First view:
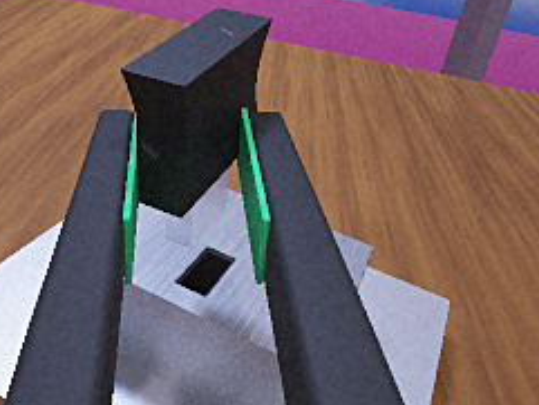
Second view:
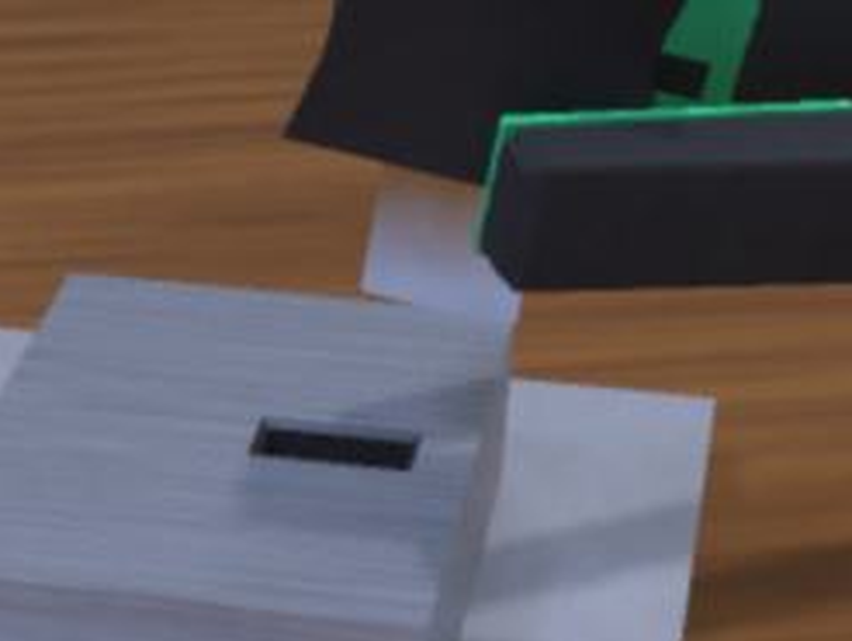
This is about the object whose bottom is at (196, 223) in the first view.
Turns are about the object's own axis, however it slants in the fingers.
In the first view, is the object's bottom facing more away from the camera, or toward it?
away
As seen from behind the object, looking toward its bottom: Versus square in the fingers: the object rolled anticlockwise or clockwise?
clockwise
